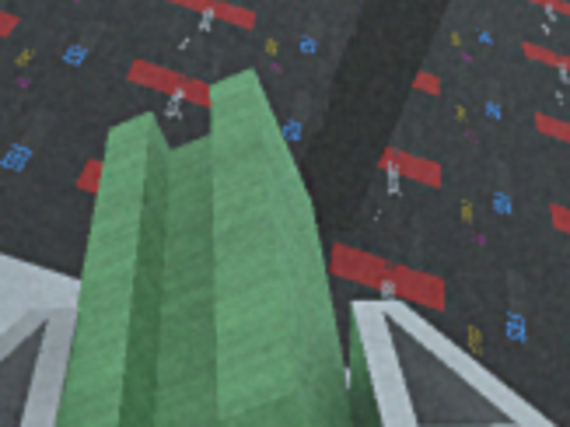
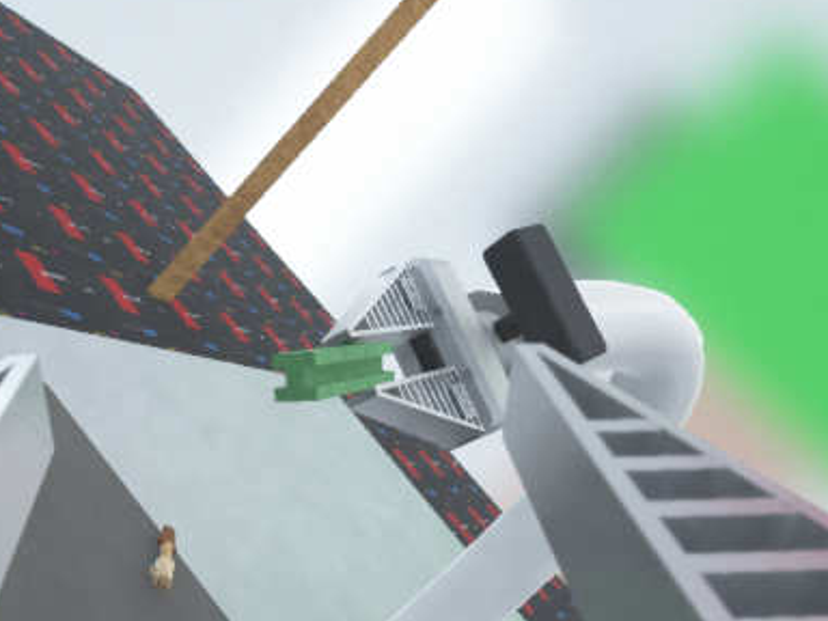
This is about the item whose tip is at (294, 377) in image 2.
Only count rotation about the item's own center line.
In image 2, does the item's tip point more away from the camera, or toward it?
Toward
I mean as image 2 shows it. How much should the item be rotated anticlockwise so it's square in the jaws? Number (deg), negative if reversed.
23
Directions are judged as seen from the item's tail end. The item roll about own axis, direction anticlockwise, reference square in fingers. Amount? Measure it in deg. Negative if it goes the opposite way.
23
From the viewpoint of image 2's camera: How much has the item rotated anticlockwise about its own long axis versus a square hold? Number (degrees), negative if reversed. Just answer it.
-23
